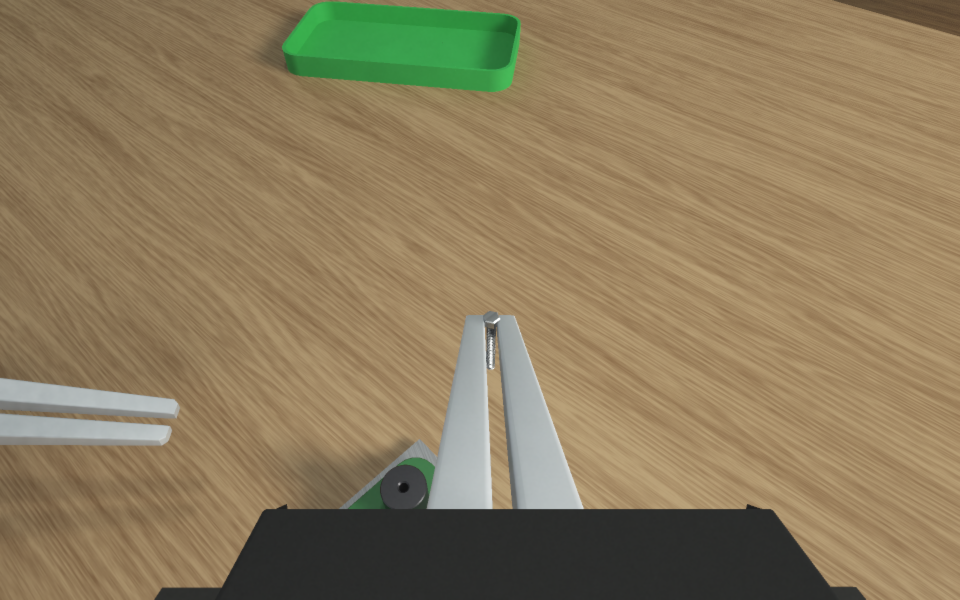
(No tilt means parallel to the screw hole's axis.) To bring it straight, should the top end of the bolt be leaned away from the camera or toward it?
Lean it 5 degrees toward the camera.
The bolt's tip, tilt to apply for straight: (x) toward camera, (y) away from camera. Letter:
y
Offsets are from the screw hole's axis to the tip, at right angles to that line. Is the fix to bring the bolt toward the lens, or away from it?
Toward the lens, 20.0 mm.
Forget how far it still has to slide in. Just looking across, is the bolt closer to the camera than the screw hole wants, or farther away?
farther away
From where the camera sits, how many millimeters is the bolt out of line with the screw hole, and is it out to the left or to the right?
34.0 mm, to the right
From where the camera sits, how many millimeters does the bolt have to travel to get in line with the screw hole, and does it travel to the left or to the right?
34.0 mm, to the left
